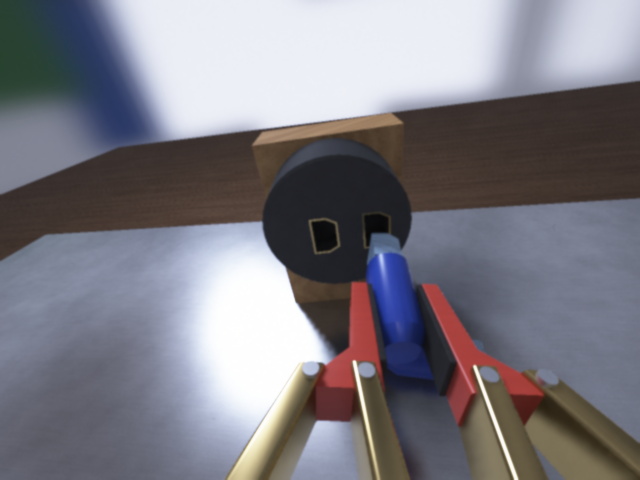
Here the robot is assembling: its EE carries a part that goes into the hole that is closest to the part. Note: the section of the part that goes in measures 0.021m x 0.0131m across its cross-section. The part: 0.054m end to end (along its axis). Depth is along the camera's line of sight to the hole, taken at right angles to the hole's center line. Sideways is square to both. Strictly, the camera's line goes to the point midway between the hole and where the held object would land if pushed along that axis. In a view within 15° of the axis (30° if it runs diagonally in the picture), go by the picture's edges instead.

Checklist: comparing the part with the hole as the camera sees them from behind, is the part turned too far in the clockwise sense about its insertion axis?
Yes
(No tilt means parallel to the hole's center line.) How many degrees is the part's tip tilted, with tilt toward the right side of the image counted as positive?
5°
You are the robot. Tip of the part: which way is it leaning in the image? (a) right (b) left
a
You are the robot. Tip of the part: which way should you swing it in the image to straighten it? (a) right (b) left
b
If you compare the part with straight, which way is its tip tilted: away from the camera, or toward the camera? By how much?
Toward the camera, 8 degrees
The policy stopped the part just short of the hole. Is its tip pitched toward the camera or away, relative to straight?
Its tip is pitched toward the camera.
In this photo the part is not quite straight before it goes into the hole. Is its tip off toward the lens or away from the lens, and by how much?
Toward the lens, 8°
